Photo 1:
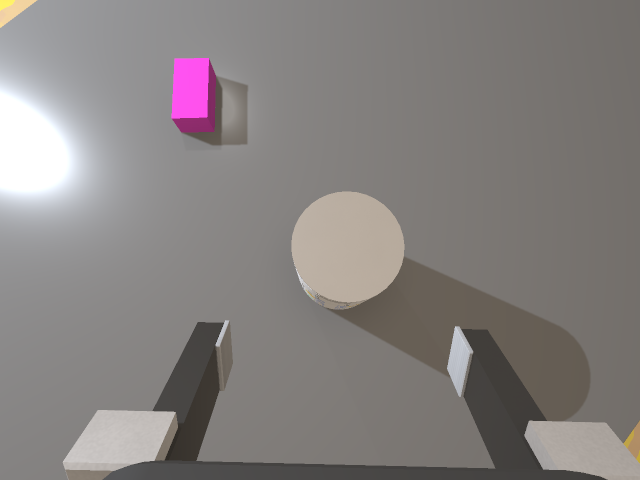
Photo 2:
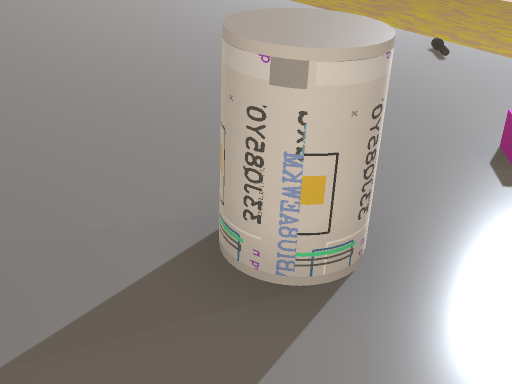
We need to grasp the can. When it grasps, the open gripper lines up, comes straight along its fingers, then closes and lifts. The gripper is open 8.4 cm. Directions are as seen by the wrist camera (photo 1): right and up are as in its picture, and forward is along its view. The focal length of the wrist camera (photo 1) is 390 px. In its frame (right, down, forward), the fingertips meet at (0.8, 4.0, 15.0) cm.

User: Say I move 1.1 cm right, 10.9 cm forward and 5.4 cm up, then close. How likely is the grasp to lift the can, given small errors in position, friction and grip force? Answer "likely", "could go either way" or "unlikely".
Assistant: likely

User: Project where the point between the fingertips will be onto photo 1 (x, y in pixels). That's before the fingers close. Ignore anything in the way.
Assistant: (349, 219)

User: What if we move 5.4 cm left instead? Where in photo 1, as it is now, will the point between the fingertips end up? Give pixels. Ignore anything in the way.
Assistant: (201, 344)

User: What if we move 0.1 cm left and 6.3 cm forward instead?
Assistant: (332, 313)
